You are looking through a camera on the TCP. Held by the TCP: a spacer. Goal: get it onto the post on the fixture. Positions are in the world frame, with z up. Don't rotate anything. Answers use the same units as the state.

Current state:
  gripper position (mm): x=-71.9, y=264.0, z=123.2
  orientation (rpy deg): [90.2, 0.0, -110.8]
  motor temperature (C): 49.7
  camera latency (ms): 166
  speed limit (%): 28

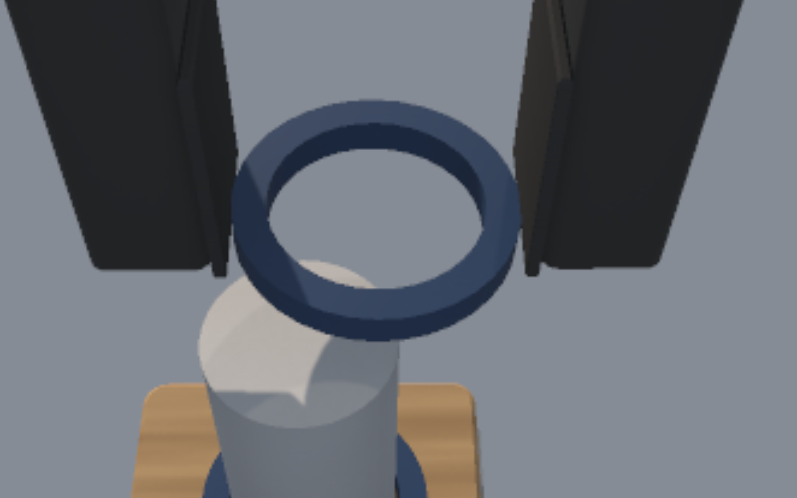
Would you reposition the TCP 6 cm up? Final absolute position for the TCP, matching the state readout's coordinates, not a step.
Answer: x=-71.9, y=264.0, z=183.2

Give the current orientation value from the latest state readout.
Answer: [90.2, 0.0, -110.8]
